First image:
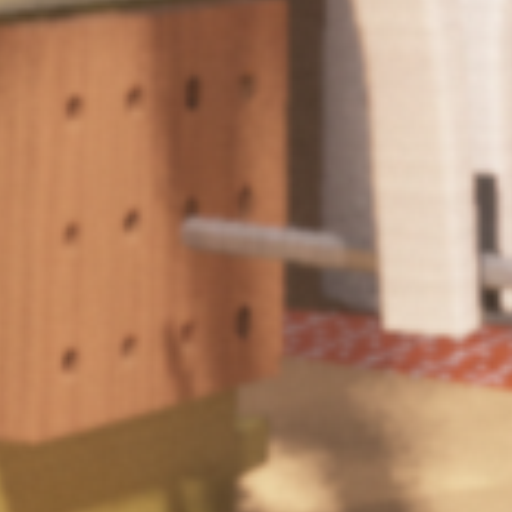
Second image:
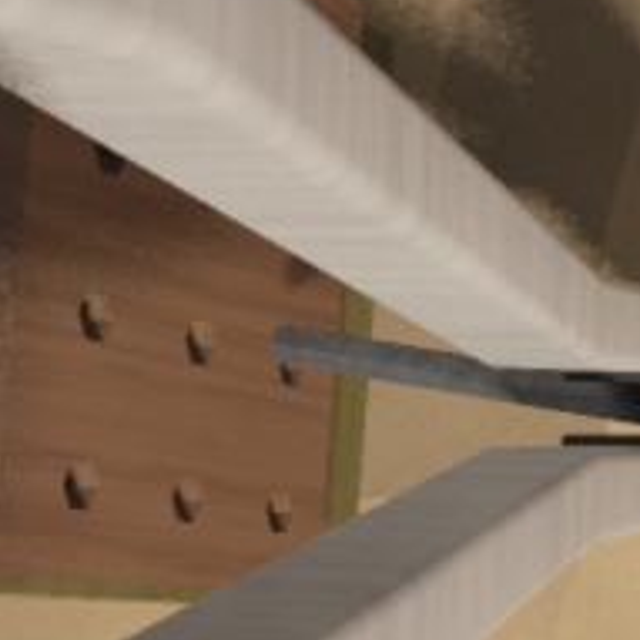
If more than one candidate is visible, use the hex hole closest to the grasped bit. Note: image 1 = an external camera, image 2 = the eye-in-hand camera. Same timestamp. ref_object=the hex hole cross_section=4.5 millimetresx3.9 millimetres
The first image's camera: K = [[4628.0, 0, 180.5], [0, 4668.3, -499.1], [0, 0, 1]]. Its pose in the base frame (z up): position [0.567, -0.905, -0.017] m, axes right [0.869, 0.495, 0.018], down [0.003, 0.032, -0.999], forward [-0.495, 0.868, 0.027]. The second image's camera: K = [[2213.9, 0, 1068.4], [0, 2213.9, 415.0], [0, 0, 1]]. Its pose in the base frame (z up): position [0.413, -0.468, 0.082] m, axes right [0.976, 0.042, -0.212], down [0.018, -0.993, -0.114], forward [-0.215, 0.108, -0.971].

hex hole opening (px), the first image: [132, 226]
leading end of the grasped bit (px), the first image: [188, 233]
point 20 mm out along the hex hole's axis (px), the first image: [286, 240]
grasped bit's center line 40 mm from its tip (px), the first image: [480, 269]
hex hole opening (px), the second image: [201, 342]
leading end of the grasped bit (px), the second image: [280, 343]
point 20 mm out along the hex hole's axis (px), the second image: [414, 345]
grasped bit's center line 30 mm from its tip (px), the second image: [602, 398]
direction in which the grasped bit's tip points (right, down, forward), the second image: [-0.96, -0.16, 0.22]
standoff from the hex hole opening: 7.4 mm
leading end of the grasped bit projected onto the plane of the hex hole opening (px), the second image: [202, 342]
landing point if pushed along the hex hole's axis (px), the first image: [133, 228]

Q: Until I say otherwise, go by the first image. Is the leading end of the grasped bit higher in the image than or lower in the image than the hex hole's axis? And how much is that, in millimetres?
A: lower, 0.2 mm

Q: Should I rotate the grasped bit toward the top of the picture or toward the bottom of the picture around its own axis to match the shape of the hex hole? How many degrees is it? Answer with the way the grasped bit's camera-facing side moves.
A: Unclear from this view: probably between 24° up and 5° down. A closer look or another angle would help.

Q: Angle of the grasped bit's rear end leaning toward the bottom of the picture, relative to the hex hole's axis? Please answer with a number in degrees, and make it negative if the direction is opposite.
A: 1

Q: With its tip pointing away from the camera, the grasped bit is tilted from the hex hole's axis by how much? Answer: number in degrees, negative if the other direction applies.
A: 8

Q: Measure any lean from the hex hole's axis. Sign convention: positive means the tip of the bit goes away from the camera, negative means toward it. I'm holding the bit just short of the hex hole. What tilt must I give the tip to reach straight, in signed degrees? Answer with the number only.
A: -8

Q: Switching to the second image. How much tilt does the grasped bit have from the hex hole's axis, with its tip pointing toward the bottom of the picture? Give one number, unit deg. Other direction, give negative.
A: -8

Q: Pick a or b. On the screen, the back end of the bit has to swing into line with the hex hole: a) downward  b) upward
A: b
